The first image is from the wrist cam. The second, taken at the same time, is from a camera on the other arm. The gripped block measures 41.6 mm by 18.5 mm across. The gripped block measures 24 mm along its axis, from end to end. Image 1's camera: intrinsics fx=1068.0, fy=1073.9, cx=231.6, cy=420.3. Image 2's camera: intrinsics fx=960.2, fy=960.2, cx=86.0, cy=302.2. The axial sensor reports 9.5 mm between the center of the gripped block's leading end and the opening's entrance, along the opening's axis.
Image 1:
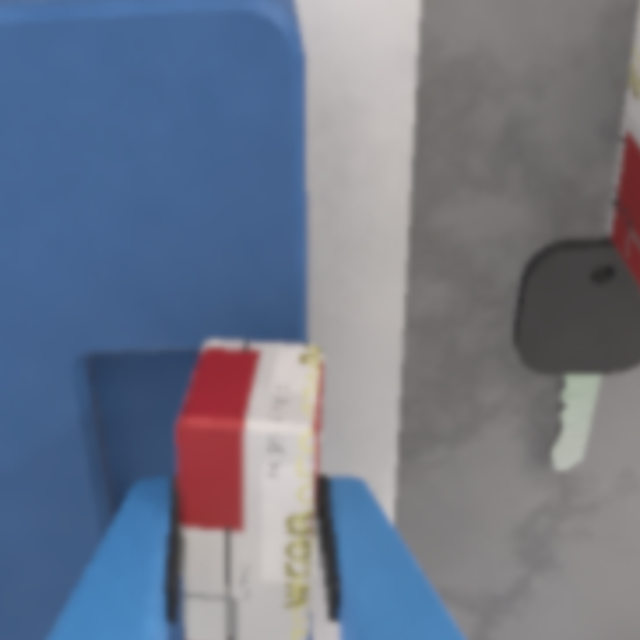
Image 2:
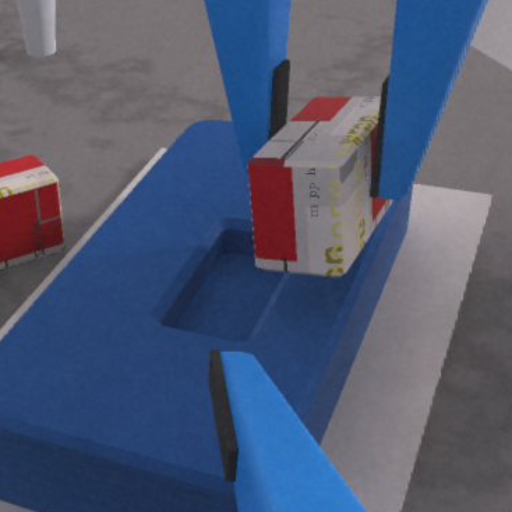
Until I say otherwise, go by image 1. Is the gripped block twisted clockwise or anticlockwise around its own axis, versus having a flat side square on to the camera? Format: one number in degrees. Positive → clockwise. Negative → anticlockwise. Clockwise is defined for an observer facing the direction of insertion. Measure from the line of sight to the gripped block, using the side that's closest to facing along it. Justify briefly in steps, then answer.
Across its leading end, its midline runs from [210, 453] to [314, 460]
Square to the camera, that would run from [210, 446] to [313, 466]
So it's rolled about 9° anticlockwise
So: -9
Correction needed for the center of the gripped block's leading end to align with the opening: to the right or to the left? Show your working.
Leading end at [262, 456], opening at [154, 461]
Gap along the axis ≈ 9.5 mm
Pushed straight in, it lands at [260, 420]
Its miss has a component of 104.6 px to the right
Scale that way ≈ 5.93 px/mm
Offset = 104.6 / 5.93 = 17.6 mm
So: left
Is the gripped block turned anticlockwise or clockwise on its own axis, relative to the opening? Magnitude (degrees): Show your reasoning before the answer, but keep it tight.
Across its leading end, its midline runs from [210, 453] to [314, 460]
Matched to the opening, that would run from [210, 454] to [314, 458]
So it's rolled about 2° clockwise
So: 2° clockwise
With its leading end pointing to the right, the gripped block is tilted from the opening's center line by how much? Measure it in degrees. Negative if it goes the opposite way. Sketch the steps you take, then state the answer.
Leading end at [262, 456]
20 mm back along its center line: [247, 534]
If it were straight, that would be at [265, 544]
The difference has a component of 19.2 px to the left
At about 6.95 px/mm, that's 19.2 / 6.95 = 2.8 mm
Its back end leans asin(2.8 / 20) = 8° that way, so its leading end points to the right
So: 8
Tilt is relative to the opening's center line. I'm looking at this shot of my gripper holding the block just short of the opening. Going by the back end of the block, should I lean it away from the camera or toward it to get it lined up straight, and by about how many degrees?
Away from the camera, 5°
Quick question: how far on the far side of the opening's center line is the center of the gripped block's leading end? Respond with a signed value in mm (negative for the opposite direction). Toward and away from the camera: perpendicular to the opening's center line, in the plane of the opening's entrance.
-9.3
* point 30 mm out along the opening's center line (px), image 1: [144, 590]
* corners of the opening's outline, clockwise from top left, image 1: [82, 361], [202, 355], [218, 548], [114, 553]
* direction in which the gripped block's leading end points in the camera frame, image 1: [0.13, -0.53, 0.84]
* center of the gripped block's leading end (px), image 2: [328, 233]
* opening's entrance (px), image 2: [233, 273]
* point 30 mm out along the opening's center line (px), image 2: [235, 150]
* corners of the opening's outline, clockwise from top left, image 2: [224, 220], [303, 233], [244, 337], [156, 318]
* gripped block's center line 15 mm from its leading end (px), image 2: [326, 166]
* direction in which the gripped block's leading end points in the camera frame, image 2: [0.15, 0.88, 0.45]
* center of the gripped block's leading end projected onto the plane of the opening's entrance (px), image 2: [325, 270]
